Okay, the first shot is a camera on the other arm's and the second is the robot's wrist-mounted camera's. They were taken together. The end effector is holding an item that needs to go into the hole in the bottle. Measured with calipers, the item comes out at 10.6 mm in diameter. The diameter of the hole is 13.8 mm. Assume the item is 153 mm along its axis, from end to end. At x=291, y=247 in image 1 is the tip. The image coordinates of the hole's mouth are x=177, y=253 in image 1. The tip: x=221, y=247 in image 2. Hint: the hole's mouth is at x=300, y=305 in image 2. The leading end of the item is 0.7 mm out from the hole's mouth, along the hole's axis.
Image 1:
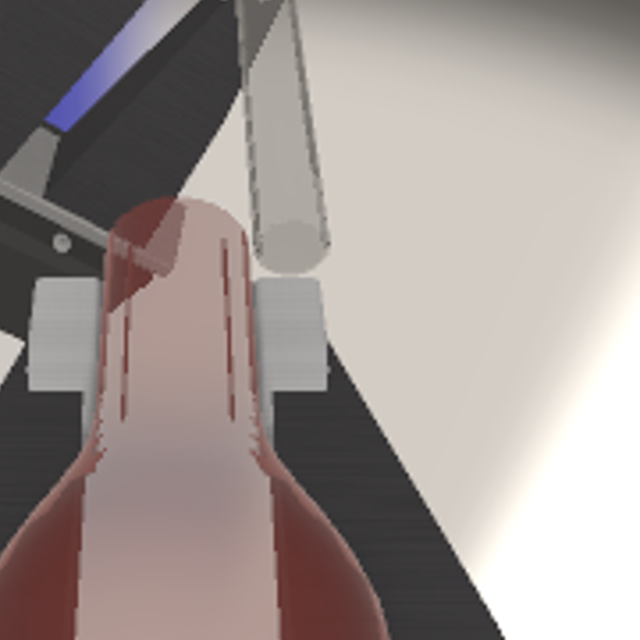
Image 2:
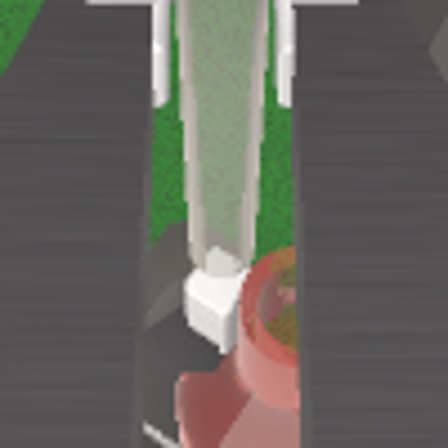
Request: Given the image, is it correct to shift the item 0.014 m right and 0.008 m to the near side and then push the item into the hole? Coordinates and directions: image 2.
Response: Yes. It's already straight, so go ahead.
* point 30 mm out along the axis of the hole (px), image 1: x=177, y=129
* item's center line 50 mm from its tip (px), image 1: x=271, y=56
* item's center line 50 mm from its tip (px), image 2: x=222, y=131
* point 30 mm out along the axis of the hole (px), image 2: x=309, y=247
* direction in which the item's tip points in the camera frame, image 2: [0.00, 0.48, 0.88]
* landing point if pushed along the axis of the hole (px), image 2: x=221, y=248
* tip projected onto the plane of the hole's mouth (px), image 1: x=292, y=250

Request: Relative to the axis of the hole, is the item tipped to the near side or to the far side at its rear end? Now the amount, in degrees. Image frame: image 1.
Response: 0 deg
